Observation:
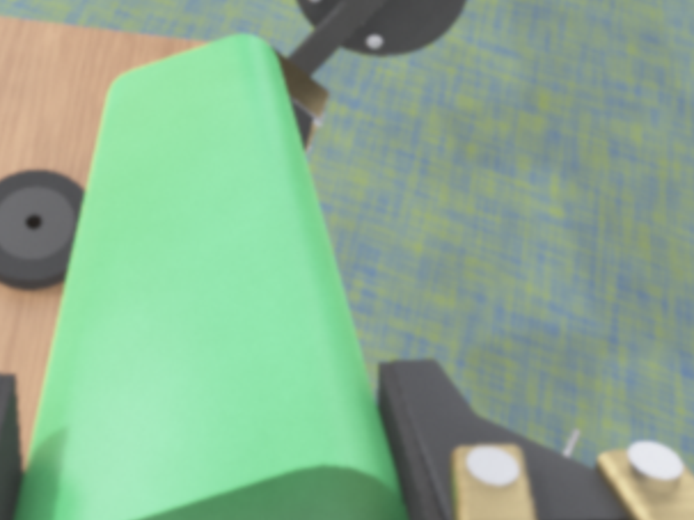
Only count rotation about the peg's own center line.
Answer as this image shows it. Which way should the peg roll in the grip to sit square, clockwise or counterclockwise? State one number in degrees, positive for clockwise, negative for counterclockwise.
19
